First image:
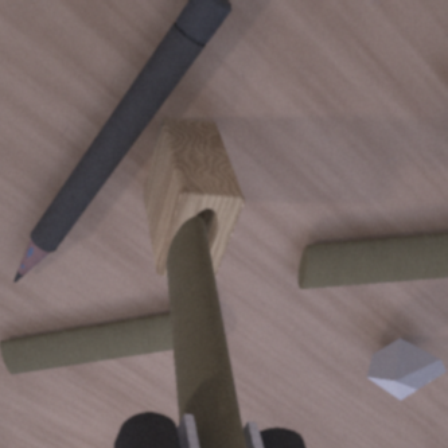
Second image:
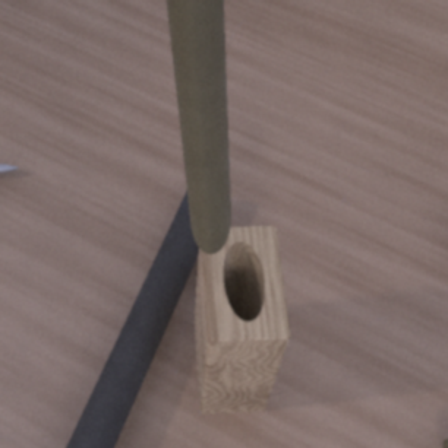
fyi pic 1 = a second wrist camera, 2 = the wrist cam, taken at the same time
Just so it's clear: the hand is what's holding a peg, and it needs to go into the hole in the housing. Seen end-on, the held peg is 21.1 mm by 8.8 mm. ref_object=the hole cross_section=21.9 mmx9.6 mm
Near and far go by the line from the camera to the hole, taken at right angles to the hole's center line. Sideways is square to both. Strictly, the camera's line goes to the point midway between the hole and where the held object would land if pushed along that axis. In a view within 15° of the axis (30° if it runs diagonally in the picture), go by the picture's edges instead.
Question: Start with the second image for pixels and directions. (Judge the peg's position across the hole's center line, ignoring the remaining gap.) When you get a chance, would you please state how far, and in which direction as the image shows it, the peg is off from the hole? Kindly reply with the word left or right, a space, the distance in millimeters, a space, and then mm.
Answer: left 9.2 mm
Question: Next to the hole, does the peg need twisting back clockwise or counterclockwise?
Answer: counterclockwise
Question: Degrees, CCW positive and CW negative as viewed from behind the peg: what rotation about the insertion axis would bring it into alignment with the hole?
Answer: 3.1°
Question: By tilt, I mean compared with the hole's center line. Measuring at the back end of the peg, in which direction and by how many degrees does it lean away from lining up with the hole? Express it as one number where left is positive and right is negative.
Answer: +6.3°
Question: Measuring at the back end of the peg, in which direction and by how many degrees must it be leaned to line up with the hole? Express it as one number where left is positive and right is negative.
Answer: -6.3°
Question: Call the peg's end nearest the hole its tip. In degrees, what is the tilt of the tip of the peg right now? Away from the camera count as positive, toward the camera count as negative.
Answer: -3.6°
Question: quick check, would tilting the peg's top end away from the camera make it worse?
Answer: yes
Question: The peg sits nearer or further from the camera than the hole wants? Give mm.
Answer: Further, 5.5 mm.
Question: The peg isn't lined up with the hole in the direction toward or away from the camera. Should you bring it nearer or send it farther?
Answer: Nearer
